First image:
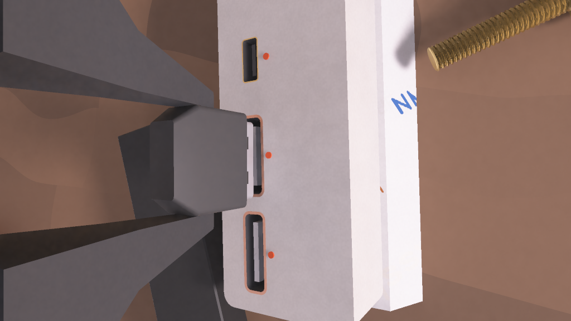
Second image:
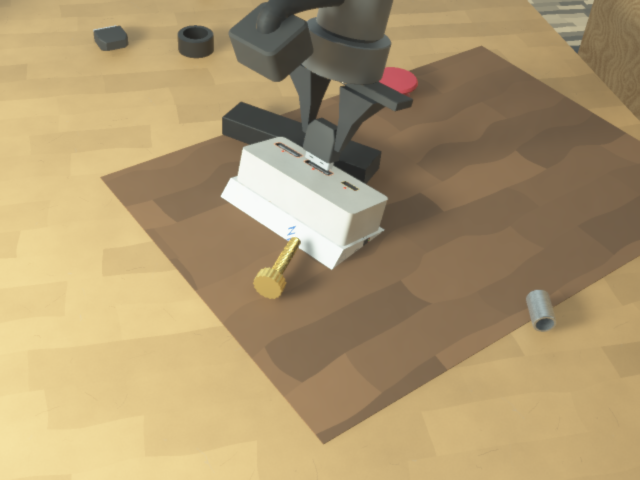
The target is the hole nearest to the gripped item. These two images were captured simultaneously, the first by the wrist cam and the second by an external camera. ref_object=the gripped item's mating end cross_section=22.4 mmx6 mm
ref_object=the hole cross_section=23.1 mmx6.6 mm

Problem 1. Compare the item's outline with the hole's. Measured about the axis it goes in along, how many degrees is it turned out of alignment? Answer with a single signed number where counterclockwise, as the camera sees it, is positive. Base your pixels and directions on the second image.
-2 degrees

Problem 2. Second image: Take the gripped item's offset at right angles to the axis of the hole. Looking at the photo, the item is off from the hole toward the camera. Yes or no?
No

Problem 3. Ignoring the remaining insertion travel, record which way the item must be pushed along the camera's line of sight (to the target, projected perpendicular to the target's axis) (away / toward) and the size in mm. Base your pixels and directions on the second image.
Toward, 1.1 mm

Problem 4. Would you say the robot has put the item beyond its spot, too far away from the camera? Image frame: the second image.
Yes

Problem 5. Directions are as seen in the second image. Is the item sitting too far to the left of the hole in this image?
Yes
